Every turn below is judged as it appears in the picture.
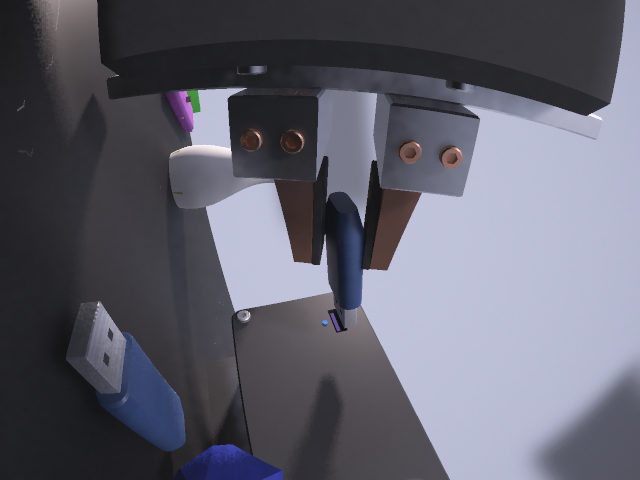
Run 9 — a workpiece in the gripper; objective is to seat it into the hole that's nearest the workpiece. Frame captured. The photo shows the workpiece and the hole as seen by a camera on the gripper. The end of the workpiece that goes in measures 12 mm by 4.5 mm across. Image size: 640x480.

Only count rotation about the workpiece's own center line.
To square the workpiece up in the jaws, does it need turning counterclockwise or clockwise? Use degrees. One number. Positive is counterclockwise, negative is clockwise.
-23
